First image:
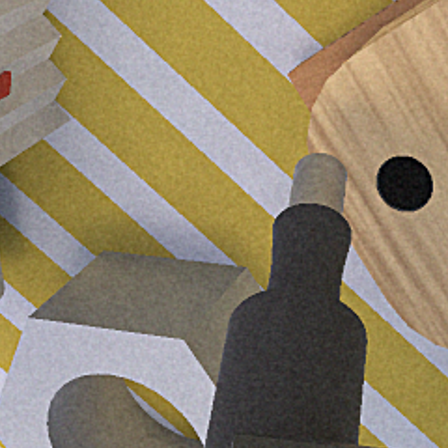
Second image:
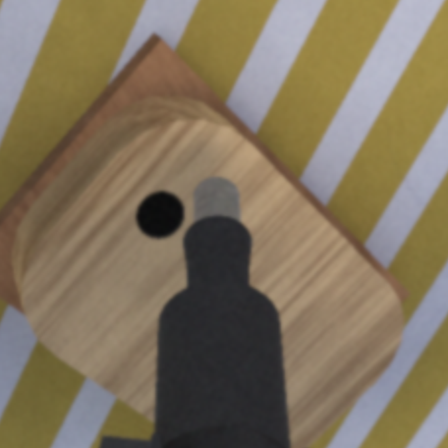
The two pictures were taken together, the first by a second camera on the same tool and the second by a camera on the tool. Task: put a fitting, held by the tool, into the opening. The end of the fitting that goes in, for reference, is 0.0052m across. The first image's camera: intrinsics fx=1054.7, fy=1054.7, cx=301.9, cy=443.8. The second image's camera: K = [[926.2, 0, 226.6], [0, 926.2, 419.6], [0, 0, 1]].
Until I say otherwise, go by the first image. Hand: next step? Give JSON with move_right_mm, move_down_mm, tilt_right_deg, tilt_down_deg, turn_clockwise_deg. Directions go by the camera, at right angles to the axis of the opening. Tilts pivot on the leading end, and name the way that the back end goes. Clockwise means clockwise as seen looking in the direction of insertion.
{"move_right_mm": 5.6, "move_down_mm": 4.8, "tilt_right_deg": -13, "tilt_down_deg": -18, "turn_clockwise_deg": 0}
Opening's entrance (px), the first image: [404, 184]
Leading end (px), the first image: [320, 173]
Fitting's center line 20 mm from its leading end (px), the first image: [298, 326]
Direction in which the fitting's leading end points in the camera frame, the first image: [0.10, -0.81, 0.57]
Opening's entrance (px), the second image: [160, 215]
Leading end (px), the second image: [216, 195]
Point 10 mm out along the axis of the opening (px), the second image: [181, 246]
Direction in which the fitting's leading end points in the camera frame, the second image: [-0.02, -0.77, 0.64]
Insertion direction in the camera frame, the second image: [-0.30, -0.54, 0.79]
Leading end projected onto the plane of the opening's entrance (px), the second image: [190, 163]
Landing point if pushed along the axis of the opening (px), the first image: [355, 133]
